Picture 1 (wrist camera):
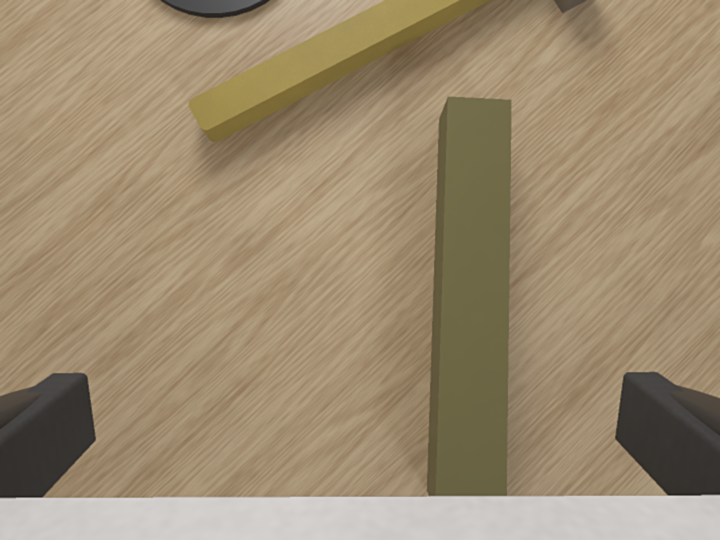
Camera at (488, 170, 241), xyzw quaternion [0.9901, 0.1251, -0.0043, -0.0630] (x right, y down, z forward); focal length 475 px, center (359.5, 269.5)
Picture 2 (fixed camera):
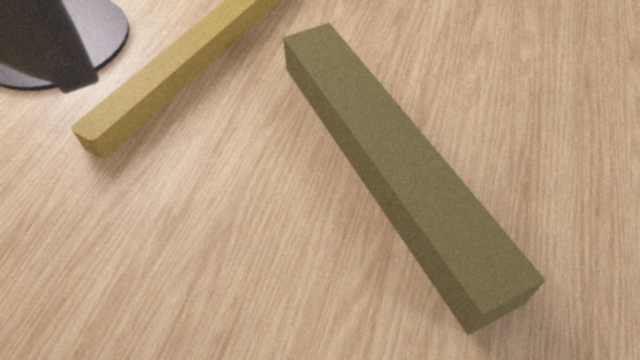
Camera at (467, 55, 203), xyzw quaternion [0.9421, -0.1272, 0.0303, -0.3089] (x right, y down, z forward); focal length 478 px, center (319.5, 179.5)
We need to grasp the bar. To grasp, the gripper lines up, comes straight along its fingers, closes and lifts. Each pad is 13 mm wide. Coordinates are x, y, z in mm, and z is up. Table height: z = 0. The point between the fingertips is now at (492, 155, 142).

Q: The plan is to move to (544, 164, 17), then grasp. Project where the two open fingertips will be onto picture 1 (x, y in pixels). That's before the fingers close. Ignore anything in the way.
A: (356, 372) and (584, 371)

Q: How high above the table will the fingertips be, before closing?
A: 17 mm

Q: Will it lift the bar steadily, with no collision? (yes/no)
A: yes

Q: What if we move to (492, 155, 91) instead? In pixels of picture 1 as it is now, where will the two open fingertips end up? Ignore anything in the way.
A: (184, 380) and (527, 380)
